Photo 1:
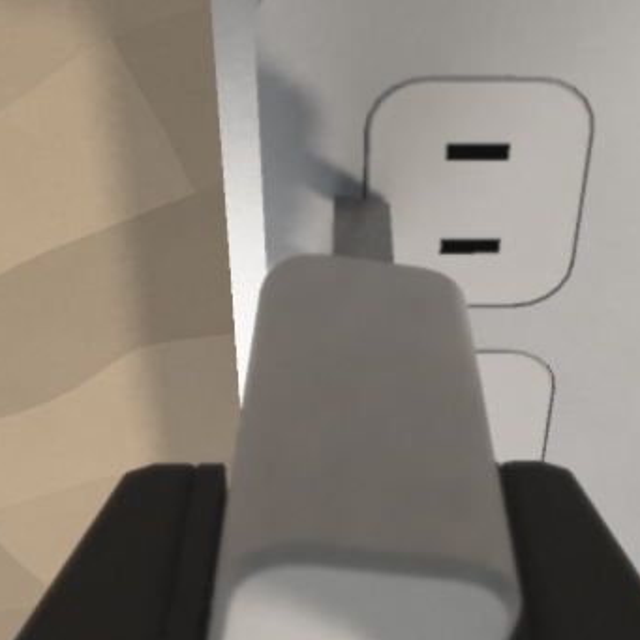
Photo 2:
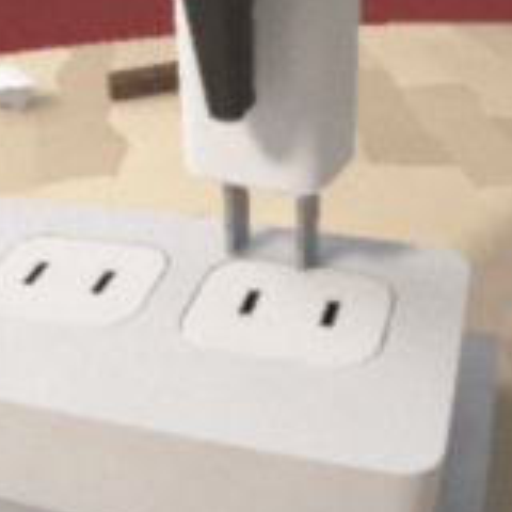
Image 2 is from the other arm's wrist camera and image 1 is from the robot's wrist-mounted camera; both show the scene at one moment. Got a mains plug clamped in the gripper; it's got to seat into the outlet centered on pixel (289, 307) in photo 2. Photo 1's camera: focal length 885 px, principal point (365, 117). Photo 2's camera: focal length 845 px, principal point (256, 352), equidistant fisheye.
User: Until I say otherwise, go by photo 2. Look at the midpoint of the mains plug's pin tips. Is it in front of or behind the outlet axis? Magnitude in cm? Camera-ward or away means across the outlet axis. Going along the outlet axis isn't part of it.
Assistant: 1.50 cm behind
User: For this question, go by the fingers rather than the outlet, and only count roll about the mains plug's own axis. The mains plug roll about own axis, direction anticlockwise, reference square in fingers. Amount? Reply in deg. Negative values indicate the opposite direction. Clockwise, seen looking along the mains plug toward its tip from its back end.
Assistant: -10
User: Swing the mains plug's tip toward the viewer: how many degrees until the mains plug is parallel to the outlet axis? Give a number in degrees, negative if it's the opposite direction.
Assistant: 0
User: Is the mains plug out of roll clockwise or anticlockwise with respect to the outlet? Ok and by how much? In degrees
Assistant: 10° clockwise
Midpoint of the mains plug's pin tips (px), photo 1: (351, 247)
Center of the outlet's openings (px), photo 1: (473, 200)
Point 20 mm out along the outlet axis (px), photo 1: (501, 318)
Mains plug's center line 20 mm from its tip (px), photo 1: (351, 371)
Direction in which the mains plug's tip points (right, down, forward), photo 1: [-0.02, -0.46, 0.89]
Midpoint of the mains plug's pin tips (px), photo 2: (272, 255)
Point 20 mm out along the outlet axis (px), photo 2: (289, 192)
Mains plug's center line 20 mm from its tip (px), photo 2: (270, 146)
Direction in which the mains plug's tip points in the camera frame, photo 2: [0.02, 0.78, 0.62]
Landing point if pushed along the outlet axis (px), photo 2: (272, 256)
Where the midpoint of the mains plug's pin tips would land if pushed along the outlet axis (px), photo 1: (351, 247)
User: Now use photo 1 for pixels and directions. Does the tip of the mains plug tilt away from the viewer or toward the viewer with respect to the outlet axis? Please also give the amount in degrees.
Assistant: 0°
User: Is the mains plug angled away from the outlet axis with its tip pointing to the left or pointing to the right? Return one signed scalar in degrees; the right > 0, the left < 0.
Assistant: 0
